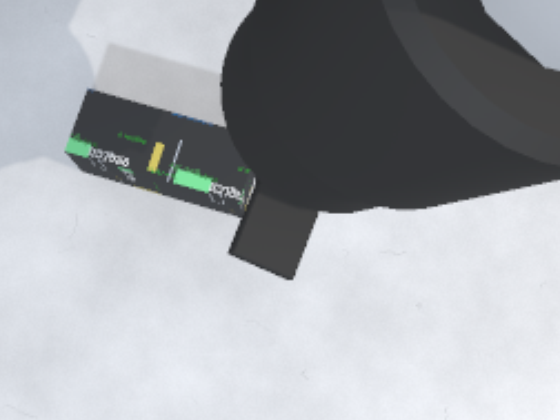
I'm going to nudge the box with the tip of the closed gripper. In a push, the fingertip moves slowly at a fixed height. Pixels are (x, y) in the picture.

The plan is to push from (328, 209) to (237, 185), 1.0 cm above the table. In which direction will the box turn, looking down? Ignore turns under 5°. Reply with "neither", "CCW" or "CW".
neither
